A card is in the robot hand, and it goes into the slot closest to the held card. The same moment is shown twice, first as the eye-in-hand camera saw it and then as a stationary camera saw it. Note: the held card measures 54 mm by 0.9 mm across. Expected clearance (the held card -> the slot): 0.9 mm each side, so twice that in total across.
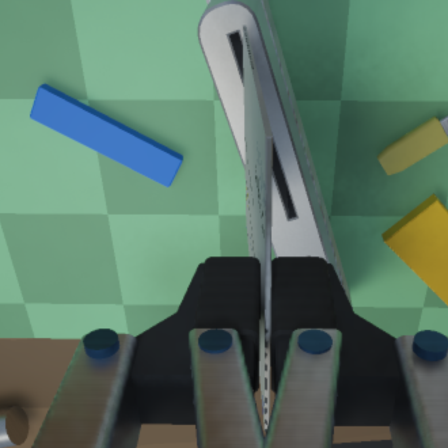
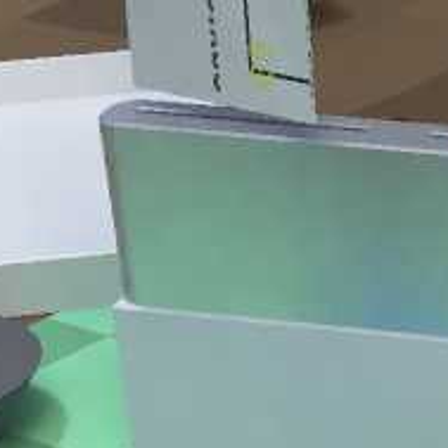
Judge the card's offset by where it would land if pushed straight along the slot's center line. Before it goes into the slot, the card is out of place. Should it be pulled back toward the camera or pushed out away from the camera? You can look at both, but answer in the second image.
Pushed out
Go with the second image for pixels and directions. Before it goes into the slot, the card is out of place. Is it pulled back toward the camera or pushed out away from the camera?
Pulled back
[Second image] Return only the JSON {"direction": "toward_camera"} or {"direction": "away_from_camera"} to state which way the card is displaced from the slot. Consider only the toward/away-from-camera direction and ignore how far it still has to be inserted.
{"direction": "toward_camera"}
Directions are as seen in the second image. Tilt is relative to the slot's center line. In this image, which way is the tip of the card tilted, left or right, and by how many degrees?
Left, 2.2 degrees
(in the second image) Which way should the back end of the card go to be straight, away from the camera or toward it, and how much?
Toward the camera, 3.5 degrees.
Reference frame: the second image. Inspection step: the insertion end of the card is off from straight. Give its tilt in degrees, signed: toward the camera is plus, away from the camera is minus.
3.5°
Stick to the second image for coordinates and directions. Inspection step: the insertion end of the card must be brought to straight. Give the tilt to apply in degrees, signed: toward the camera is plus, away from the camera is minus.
-3.5°
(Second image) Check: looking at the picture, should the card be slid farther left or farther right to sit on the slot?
Farther right
